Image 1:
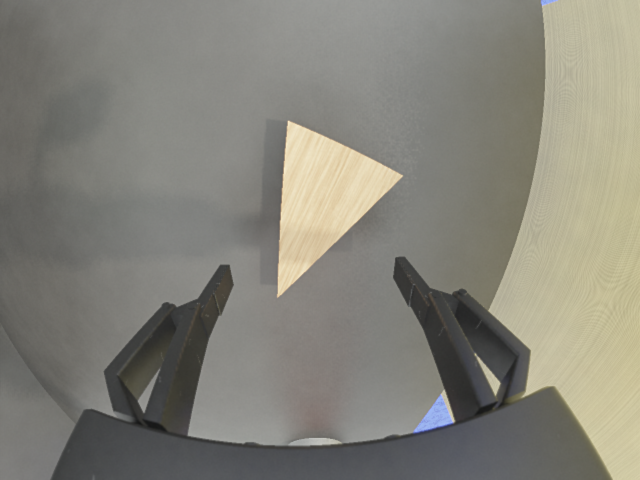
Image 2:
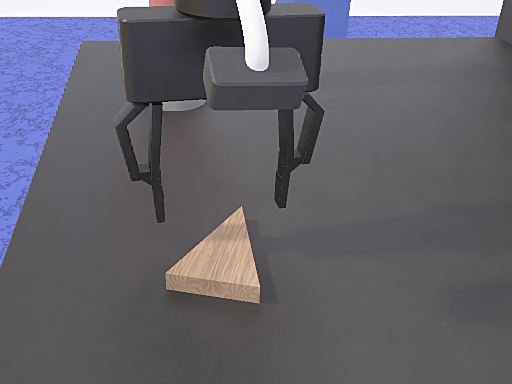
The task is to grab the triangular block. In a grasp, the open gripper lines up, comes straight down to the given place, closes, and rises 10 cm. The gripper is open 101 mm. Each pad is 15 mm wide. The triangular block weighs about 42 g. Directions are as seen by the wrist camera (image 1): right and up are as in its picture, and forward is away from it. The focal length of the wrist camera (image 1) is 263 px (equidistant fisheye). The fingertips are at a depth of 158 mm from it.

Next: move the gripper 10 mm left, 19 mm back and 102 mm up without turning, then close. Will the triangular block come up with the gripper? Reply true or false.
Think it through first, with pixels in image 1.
Open fingertips: (213, 107) and (380, 99)
Their height above the table: 9 mm
Way in: clear.
Between the pads: nothing. They close 6 mm to the side of it.
Answer: false
